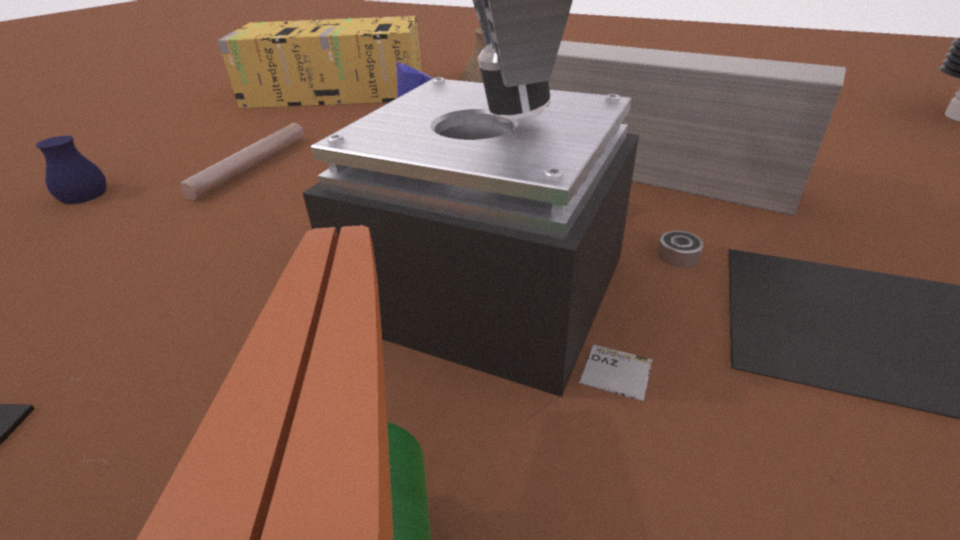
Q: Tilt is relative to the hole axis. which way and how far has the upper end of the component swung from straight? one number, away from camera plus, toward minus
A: -2°
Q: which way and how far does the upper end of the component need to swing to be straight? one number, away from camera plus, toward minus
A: +2°
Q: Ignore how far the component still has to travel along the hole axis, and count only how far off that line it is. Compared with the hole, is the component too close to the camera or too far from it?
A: Too far
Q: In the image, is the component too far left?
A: No
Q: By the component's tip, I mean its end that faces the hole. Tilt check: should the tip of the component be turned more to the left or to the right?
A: left
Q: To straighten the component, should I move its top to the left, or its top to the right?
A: Top to the right
